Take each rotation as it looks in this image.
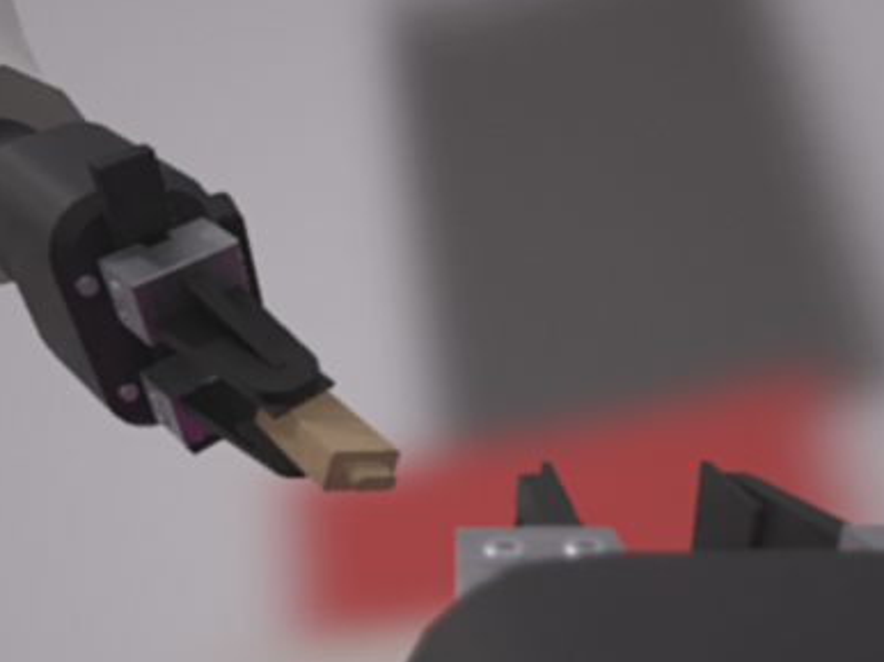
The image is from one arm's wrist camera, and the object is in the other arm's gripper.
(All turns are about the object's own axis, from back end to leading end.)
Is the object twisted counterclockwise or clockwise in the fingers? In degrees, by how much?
28 degrees clockwise

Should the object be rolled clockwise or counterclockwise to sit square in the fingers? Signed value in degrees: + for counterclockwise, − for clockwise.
28

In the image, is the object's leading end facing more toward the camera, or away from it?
Toward
